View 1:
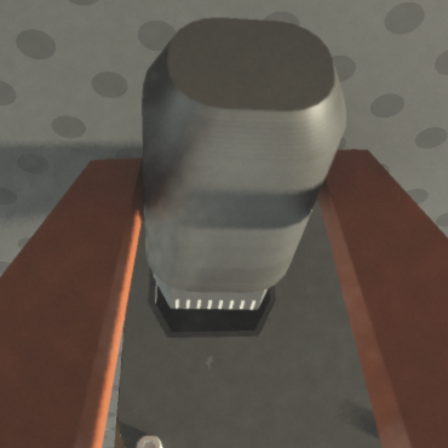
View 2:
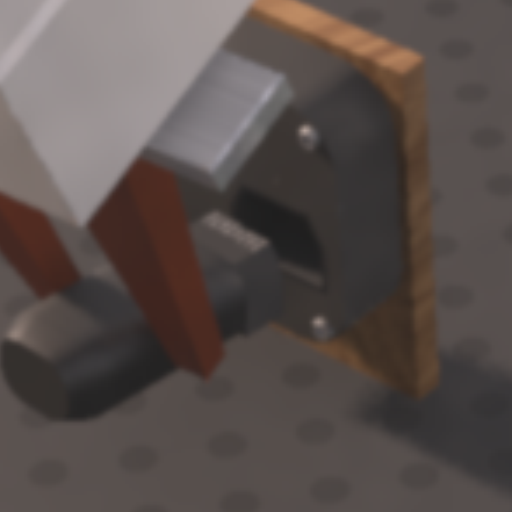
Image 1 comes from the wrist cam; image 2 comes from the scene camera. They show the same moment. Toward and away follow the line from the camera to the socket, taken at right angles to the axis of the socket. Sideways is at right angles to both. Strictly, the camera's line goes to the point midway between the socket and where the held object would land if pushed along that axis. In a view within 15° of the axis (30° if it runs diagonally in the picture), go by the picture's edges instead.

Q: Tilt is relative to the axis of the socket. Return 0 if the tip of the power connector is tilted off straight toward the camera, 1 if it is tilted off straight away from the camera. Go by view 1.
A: 1
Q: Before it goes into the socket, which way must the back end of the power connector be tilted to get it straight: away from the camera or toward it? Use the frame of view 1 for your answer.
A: The back end must be tilted 4° away from the camera.
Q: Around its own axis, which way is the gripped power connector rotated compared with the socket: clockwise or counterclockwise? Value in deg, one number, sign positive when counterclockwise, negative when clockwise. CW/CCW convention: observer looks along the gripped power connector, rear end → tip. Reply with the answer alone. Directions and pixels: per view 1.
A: 0
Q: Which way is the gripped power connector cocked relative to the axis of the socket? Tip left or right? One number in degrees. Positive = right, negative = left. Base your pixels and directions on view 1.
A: -4
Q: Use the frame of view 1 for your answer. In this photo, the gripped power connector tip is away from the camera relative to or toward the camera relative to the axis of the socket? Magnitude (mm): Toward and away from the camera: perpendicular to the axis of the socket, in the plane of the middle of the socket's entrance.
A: 0.0 mm
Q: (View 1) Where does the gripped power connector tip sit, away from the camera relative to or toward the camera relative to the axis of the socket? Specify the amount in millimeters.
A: 0.0 mm
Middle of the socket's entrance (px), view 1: (212, 293)
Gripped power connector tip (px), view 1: (213, 269)
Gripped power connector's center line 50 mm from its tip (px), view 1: (249, 74)
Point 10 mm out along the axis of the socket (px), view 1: (212, 267)
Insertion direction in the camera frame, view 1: [-0.03, 0.63, 0.78]
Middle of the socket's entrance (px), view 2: (276, 235)
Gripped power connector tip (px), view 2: (244, 259)
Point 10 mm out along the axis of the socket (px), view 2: (241, 261)
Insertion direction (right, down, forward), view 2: [0.61, -0.47, 0.63]
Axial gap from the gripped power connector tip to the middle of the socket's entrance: 9.1 mm
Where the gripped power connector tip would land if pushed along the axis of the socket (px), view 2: (276, 235)
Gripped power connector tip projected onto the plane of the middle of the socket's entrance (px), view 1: (213, 293)
